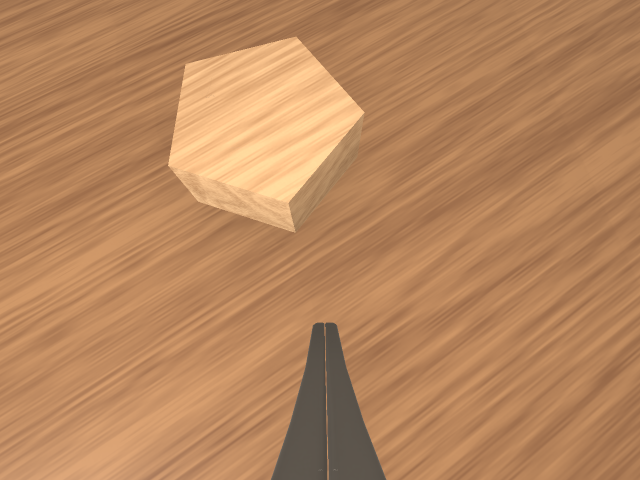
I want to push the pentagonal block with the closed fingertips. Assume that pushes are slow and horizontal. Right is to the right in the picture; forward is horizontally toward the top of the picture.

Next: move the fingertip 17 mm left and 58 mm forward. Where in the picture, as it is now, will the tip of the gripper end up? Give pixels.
(273, 155)

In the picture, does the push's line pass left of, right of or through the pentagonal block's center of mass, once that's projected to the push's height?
Through it

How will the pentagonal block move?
It slides along with almost no turn.
